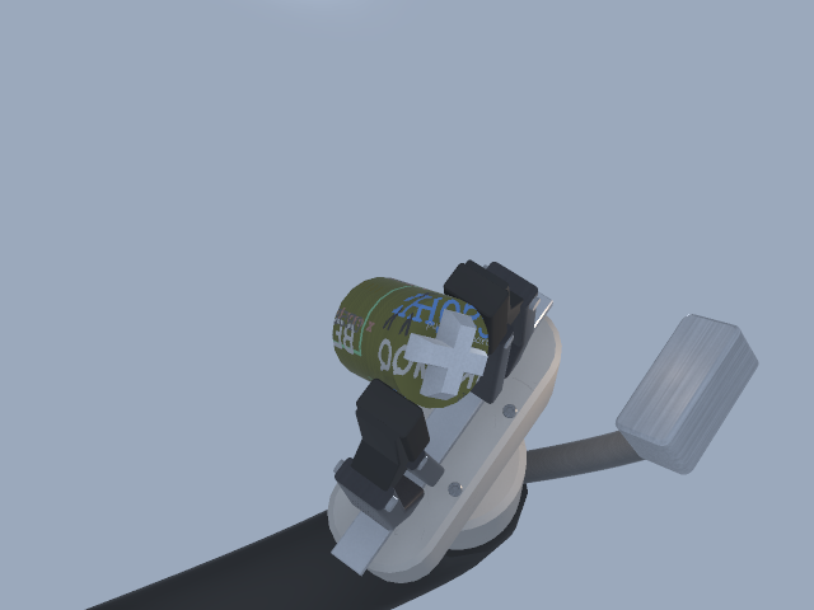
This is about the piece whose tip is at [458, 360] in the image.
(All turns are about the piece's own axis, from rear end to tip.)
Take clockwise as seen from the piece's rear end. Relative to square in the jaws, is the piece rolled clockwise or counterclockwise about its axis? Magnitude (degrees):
26 degrees clockwise

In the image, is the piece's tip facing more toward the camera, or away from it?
Toward
